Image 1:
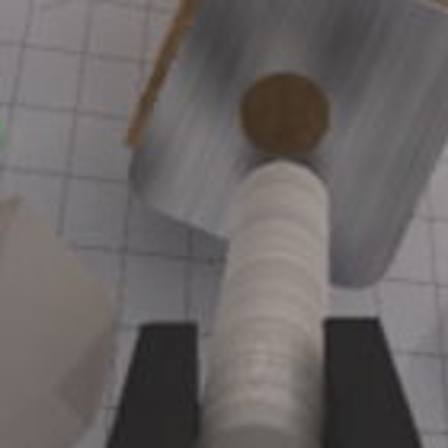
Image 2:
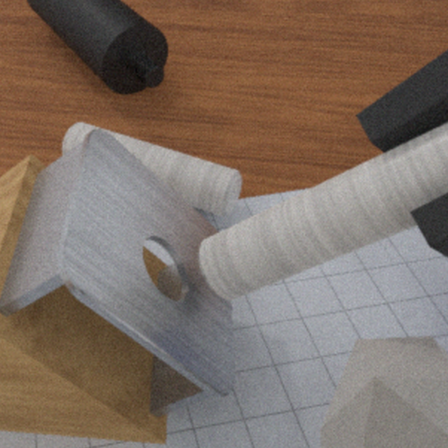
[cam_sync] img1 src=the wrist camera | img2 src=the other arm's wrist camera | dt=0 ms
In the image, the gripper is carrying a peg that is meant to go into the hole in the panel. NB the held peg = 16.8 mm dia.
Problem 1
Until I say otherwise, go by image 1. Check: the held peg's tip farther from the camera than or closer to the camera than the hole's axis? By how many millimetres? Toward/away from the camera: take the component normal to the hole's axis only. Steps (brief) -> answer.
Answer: Image 1: tip at x=283, y=201, hole at x=284, y=116
Image 2: tip at x=215, y=271, hole at x=166, y=267
Let g be the gap along the axis, d the offset away from image 1's camera, and s the offset to the right in image 1
s ≈ -0.1 mm
In image 1 it looks 15.0 mm out along the axis: 0.4 g + 0.92 d = 15.0
In image 2 it looks 10.8 mm out along the axis: 0.86 g + 0.46 d + 0.24 s = 10.8
Solving: g = 5.0 mm, d = 14.1 mm
So: farther, 14.1 mm
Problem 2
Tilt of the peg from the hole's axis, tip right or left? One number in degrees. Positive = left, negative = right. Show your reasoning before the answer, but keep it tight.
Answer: Tip at x=283, y=201
50 mm back along its center line: x=266, y=383
If it were straight, that would be at x=282, y=383
The difference has a component of 16.7 px left
At about 7.21 px/mm, that's 16.7 / 7.21 = 2.3 mm
Its tail end leans asin(2.3 / 50) = 3° that way, so its tip points right
So: -3
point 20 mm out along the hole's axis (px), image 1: x=284, y=165
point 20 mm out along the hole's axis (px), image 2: x=231, y=232
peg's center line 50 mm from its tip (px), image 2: x=400, y=188
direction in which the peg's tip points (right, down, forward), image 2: [-0.72, 0.45, 0.52]
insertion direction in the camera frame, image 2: [-0.71, 0.49, 0.50]
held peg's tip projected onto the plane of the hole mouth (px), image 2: x=199, y=278
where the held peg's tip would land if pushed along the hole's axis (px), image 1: x=283, y=188
